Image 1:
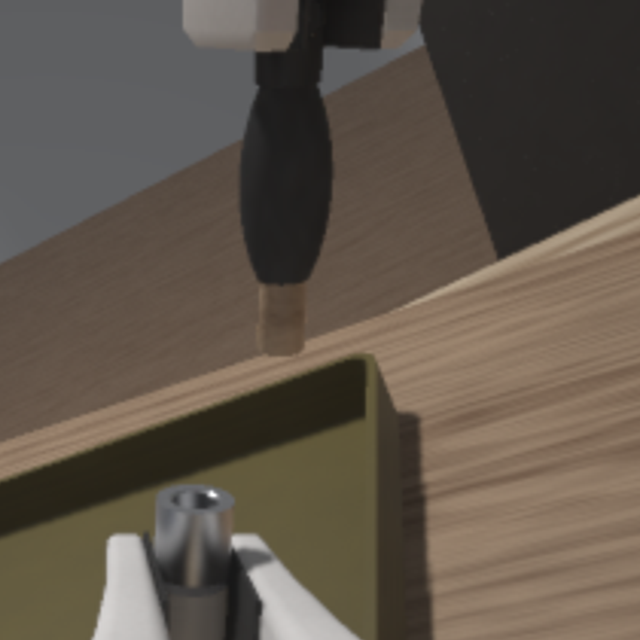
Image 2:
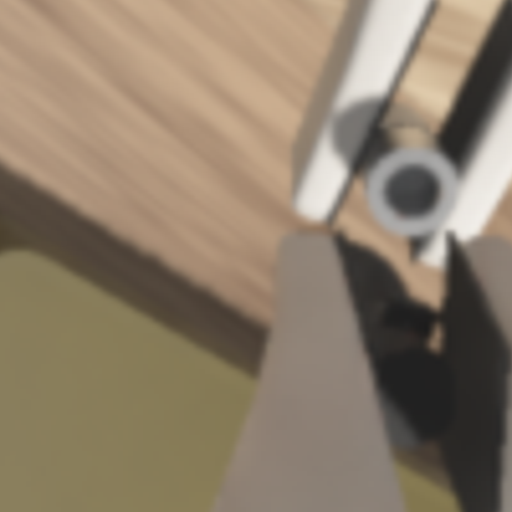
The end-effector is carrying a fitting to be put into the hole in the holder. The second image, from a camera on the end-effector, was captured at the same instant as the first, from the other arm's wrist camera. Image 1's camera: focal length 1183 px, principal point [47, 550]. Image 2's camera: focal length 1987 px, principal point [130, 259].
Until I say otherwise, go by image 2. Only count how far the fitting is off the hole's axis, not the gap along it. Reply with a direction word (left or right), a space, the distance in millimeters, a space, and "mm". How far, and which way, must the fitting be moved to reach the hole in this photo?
right 11.4 mm
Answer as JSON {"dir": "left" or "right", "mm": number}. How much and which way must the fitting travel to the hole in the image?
{"dir": "right", "mm": 11.4}
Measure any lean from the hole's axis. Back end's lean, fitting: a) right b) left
a
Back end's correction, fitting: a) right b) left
b
